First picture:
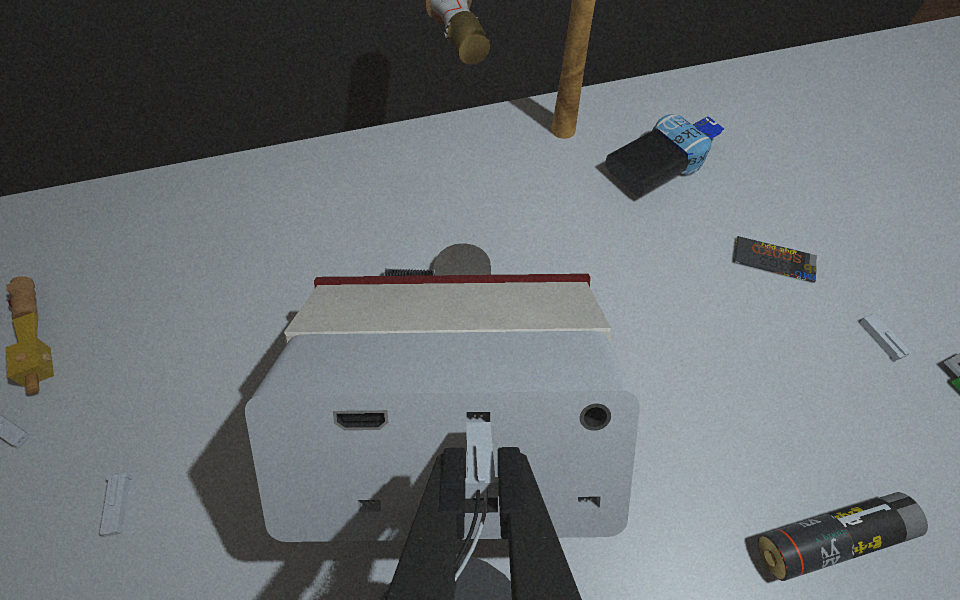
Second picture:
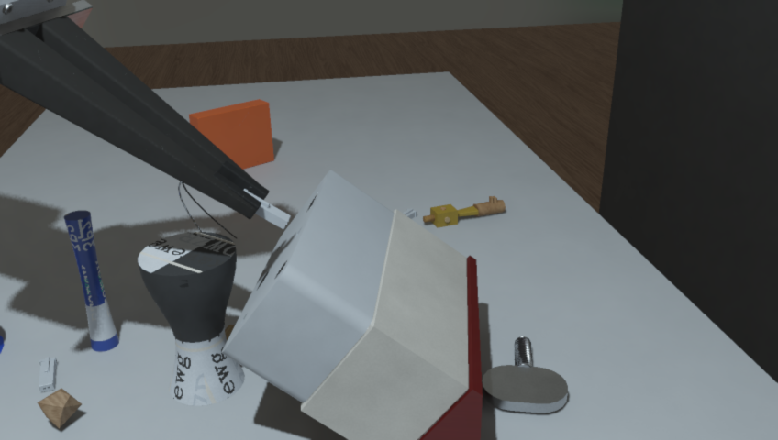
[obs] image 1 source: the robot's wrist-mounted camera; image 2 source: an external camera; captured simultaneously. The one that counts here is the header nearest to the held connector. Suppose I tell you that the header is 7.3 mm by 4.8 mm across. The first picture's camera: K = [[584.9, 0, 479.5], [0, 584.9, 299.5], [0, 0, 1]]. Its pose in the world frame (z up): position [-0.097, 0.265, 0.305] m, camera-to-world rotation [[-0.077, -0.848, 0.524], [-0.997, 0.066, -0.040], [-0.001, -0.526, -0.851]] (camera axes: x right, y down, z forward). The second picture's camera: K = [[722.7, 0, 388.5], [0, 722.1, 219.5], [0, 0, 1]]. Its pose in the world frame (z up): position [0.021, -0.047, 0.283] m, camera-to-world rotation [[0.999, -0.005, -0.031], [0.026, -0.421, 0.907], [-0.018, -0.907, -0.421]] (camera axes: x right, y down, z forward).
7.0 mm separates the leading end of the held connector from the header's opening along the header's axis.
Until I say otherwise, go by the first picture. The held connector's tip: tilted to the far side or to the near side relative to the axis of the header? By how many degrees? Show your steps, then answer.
If it were straight, the held connector would be seen about 34° from end-on
It's seen about 38° from end-on
Its tail end leans 38 - 34 = 4° to the far side, so its tip points to the near side
=> near side, 4 deg

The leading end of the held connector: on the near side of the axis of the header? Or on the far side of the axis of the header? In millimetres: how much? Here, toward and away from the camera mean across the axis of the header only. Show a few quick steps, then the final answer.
The first picture: tip at (478, 427), header at (478, 418)
The second picture: tip at (287, 222), header at (298, 233)
Let g be the gap along the axis, d the offset away from the first picture's camera, and s the offset to the right in the first picture
s ≈ -0.1 mm
In the first picture it looks 2.6 mm out along the axis: 0.55 g + 0.84 d = 2.6
In the second picture it looks 6.9 mm out along the axis: 1.0 g + 0.04 d - 0.08 s = 6.9
Solving: g = 7.0 mm, d = -1.5 mm
=> near side, 1.5 mm

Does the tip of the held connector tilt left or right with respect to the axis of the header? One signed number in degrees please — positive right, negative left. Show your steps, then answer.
Tip at (478, 427)
20 mm back along its center line: (481, 475)
If it were straight, that would be at (478, 471)
The difference has a component of 2.2 px right
At about 3.8 px/mm, that's 2.2 / 3.8 = 0.6 mm
Its tail end leans asin(0.6 / 20) = 2° that way, so its tip points left
=> -2
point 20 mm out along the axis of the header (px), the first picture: (479, 459)
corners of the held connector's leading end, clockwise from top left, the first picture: (466, 422), (490, 421), (490, 433), (466, 434)
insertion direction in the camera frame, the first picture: [-0.01, -0.37, 0.93]
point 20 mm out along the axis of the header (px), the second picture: (262, 209)
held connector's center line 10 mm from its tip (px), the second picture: (268, 212)
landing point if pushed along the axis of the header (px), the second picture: (299, 230)
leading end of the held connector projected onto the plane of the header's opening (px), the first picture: (478, 414)

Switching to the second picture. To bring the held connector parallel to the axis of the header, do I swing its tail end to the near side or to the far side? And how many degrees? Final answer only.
0 deg

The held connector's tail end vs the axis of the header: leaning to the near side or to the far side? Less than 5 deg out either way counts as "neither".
neither
